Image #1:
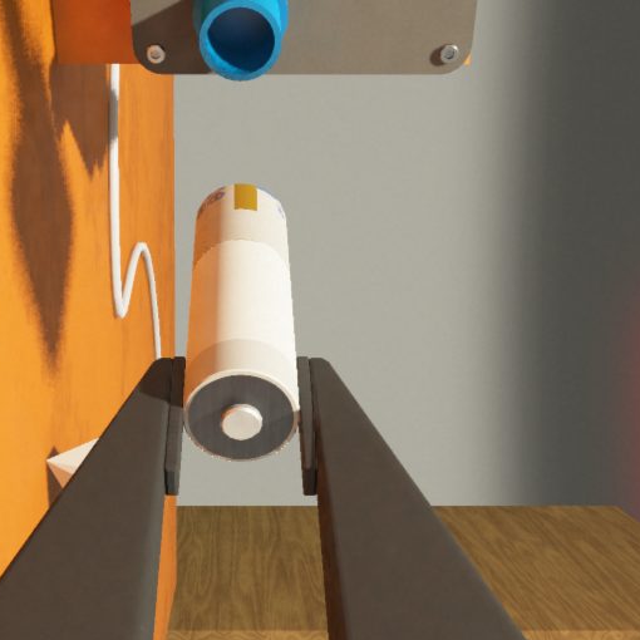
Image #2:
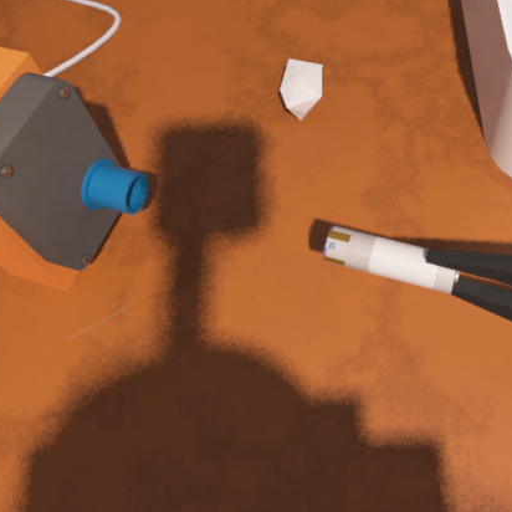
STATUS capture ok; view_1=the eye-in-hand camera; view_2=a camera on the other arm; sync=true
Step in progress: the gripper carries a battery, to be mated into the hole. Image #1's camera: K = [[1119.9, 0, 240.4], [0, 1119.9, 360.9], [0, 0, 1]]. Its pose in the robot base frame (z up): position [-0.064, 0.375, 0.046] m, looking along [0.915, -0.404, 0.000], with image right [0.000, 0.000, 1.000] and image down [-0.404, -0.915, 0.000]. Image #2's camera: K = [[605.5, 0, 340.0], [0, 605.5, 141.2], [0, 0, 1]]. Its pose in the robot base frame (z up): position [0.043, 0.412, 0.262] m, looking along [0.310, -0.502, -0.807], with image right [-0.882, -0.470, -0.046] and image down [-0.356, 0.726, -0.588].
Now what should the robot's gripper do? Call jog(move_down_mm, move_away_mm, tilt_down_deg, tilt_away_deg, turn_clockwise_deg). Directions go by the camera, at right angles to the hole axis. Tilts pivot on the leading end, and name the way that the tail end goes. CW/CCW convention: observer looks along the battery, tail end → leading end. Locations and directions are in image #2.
jog(-0.1, 0.1, 0, 0, 0)
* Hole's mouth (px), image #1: [240, 41]
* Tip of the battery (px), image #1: [240, 223]
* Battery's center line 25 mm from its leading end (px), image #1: [240, 308]
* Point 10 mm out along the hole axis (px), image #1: [240, 57]
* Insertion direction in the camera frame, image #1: [0.00, -0.57, 0.82]
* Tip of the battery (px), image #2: [328, 243]
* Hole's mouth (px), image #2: [137, 193]
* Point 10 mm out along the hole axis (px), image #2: [158, 199]
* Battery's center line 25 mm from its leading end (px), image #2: [390, 258]
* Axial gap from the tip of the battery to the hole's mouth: 85.1 mm
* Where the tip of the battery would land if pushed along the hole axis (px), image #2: [137, 194]
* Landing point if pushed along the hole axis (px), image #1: [240, 40]
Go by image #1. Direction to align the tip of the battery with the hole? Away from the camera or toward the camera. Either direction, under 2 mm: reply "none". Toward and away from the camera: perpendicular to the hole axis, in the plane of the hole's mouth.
none
